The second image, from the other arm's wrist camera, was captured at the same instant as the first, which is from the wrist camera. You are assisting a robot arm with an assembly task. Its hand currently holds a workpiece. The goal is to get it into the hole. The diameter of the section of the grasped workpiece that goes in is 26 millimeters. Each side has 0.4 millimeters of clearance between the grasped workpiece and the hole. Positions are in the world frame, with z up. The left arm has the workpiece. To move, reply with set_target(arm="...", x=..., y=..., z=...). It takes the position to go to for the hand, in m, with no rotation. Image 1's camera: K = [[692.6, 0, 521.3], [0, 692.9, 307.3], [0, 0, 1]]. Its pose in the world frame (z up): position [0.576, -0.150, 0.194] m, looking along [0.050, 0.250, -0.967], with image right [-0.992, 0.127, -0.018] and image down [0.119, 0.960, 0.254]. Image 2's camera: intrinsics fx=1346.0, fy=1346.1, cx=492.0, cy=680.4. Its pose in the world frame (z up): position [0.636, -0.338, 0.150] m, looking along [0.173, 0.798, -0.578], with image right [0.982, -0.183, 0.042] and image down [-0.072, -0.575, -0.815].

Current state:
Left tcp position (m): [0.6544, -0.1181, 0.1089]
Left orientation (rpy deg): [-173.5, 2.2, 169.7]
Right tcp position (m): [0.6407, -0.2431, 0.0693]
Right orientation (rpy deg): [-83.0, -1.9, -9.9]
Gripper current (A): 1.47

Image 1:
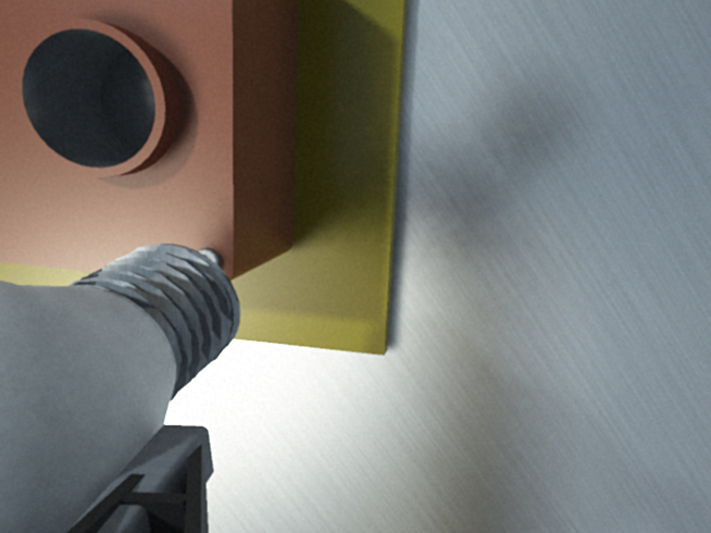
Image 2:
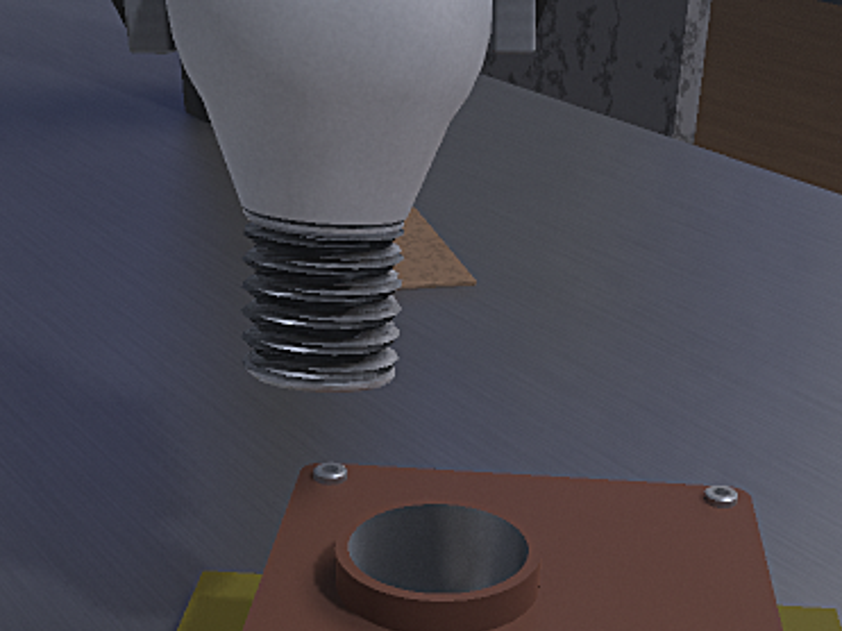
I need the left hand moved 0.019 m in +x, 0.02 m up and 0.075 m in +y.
set_target(arm="left", x=0.6734, y=-0.0431, z=0.1289)
